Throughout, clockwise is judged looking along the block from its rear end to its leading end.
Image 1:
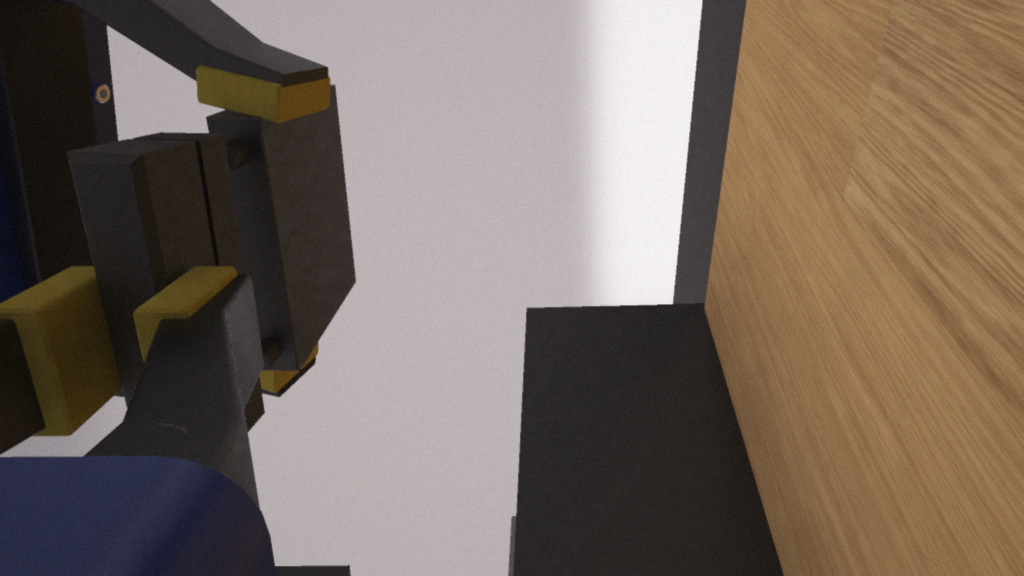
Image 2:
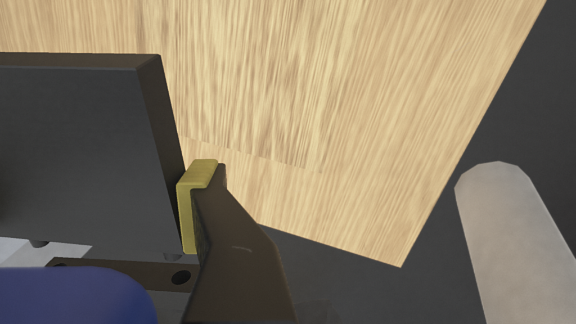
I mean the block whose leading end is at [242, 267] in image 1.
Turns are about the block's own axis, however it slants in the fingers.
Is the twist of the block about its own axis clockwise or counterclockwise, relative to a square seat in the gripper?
clockwise
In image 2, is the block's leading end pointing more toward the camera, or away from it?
away
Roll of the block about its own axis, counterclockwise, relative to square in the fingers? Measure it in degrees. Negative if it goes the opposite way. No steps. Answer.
-10
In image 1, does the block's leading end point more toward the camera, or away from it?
toward
